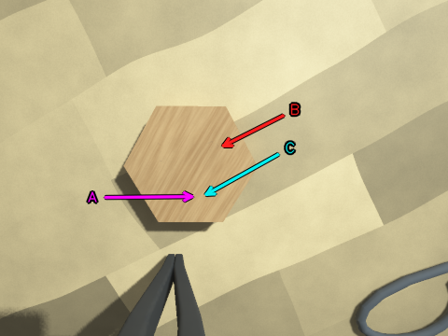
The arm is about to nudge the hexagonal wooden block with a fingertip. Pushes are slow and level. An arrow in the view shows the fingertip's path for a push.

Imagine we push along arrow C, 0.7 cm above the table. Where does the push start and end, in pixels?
From (278, 154) to (206, 194)

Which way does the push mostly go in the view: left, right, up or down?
left

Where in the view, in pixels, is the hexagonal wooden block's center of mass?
(191, 165)

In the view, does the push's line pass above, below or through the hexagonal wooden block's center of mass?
Below it

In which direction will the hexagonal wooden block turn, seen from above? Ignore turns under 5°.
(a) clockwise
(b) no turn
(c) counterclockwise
a
